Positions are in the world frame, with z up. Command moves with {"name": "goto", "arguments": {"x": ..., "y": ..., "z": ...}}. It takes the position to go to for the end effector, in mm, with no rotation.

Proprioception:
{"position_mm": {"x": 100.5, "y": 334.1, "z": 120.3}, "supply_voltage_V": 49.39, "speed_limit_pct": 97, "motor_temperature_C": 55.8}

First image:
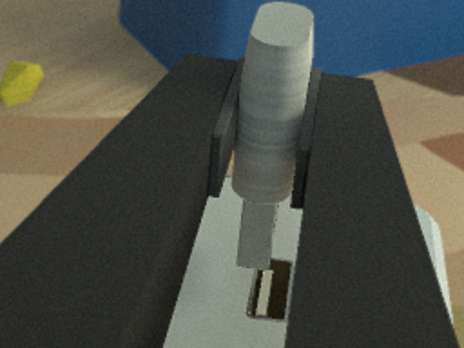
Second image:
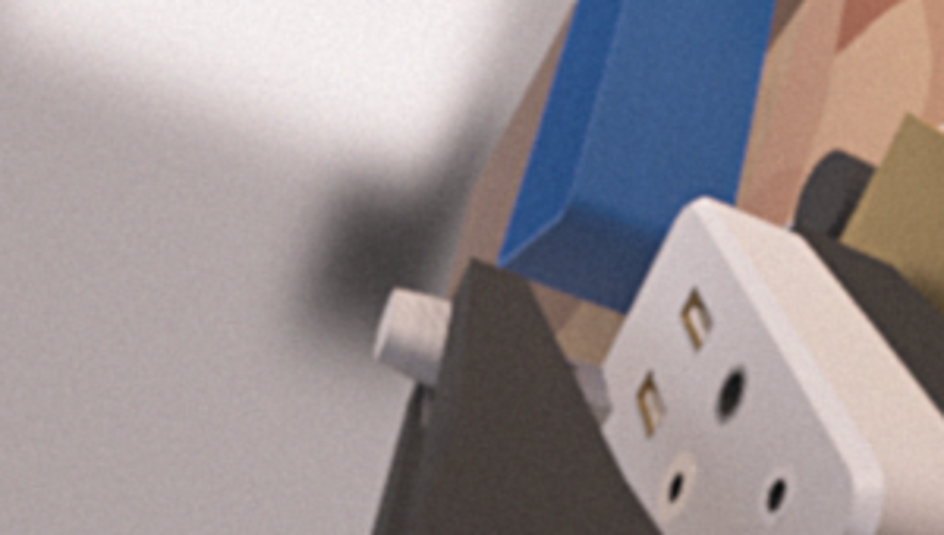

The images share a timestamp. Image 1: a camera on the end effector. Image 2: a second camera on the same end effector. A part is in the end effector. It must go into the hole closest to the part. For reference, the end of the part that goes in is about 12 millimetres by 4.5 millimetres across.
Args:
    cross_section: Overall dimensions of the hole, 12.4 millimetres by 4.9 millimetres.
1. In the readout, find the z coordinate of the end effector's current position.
120.3
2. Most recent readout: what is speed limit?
97%
